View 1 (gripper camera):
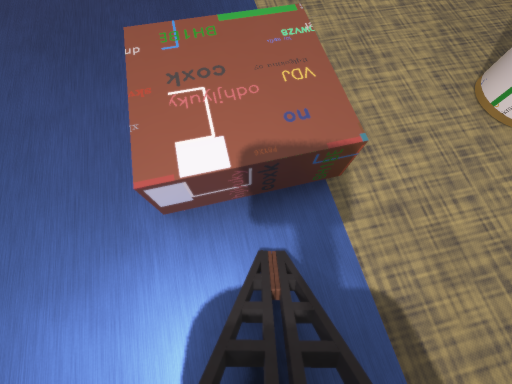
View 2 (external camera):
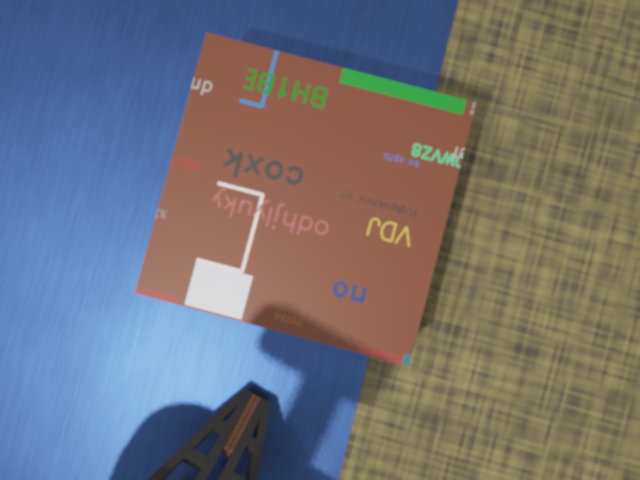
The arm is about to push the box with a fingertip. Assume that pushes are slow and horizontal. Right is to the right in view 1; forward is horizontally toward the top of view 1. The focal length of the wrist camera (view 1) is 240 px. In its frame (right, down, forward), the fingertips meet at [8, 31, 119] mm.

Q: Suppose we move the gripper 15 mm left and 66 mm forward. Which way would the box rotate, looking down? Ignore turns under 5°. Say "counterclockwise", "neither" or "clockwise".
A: neither

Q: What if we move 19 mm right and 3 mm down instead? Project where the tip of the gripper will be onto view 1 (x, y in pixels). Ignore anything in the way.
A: [307, 256]

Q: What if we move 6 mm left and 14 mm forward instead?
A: [258, 227]

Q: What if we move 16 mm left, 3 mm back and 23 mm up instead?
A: [235, 256]
